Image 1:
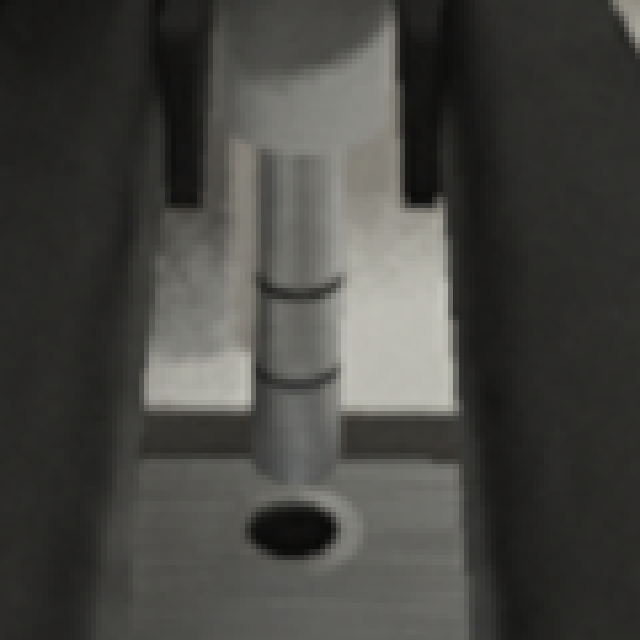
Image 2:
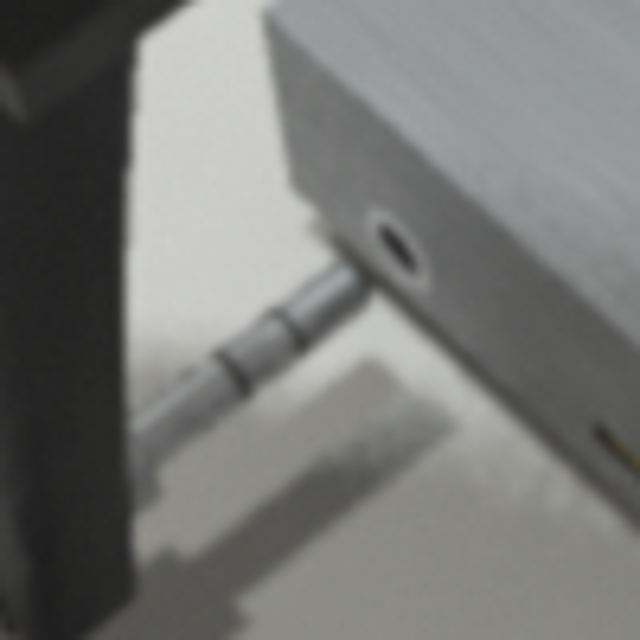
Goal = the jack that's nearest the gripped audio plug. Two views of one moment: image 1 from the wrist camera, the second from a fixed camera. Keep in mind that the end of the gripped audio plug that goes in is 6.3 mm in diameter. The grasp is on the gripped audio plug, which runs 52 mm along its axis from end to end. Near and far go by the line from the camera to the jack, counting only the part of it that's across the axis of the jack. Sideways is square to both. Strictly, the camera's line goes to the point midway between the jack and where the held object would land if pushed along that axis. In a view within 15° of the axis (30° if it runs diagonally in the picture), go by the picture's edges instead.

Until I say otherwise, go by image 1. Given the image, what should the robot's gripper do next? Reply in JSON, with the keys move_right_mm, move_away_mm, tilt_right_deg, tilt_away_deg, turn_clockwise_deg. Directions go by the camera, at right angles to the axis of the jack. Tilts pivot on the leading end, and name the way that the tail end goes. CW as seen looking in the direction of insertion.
{"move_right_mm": 0.0, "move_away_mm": 0.0, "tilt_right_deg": 0, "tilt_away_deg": 0, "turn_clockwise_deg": 0}
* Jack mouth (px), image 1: [293, 530]
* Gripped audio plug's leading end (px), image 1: [294, 467]
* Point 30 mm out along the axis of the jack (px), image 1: [300, 180]
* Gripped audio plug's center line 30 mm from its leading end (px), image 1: [301, 109]
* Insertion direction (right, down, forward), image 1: [-0.02, 0.90, 0.44]
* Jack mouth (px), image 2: [399, 249]
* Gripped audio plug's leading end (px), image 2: [357, 280]
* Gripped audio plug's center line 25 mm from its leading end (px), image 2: [166, 423]
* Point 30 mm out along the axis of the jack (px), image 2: [171, 419]
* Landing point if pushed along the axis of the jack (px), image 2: [399, 249]
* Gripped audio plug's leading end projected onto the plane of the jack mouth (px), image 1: [293, 530]
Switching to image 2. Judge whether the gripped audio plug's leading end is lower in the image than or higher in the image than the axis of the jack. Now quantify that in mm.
0 mm
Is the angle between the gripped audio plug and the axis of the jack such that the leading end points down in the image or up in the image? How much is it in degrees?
0 deg
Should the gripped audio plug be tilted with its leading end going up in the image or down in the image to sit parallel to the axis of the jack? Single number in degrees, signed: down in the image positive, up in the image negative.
0
